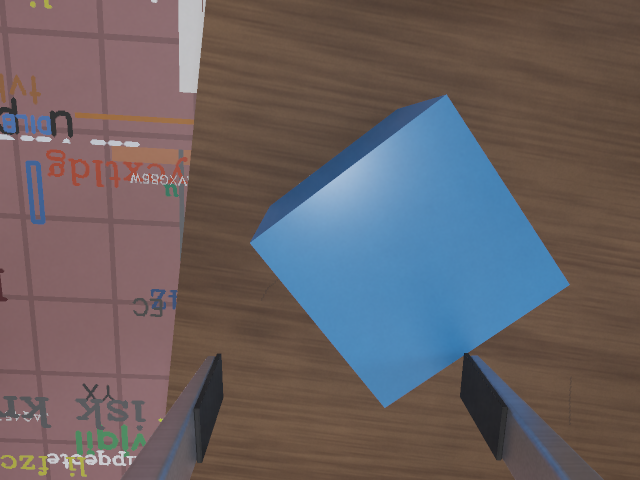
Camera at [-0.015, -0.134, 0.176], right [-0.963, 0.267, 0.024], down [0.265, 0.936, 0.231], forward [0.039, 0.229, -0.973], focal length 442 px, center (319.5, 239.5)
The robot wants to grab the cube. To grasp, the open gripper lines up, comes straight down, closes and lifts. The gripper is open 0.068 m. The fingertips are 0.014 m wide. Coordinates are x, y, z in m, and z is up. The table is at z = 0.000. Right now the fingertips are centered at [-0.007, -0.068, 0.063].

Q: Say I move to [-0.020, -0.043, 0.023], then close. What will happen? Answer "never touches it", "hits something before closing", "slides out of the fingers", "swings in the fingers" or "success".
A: never touches it
